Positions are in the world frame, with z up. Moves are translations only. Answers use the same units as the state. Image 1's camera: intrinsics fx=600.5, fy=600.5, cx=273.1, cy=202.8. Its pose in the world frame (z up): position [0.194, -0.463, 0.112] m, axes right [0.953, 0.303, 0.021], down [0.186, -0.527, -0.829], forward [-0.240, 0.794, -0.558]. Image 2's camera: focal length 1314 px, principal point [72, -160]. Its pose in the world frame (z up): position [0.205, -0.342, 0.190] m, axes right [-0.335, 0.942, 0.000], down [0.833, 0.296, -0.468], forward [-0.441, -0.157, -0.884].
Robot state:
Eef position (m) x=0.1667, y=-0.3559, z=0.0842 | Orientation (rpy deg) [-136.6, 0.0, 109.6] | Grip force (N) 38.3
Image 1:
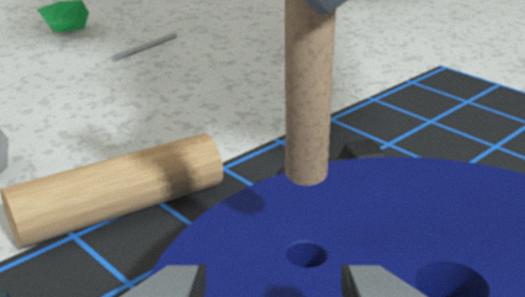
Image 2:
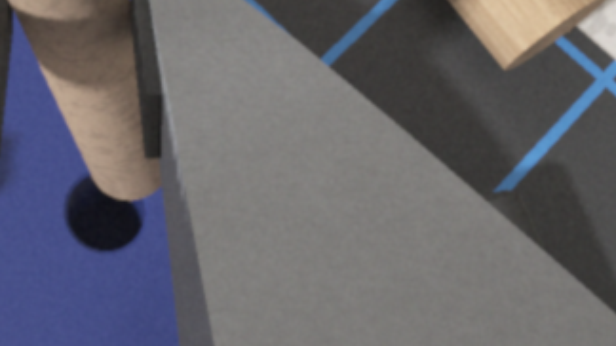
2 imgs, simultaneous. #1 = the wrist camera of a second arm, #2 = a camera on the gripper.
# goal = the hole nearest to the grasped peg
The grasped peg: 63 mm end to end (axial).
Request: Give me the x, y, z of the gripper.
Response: x=0.1667, y=-0.3559, z=0.0842

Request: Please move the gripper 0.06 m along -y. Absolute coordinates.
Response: x=0.1667, y=-0.4159, z=0.0842

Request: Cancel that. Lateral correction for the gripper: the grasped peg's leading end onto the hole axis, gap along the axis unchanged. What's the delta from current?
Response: x=0.0017, y=-0.0017, z=0.0000
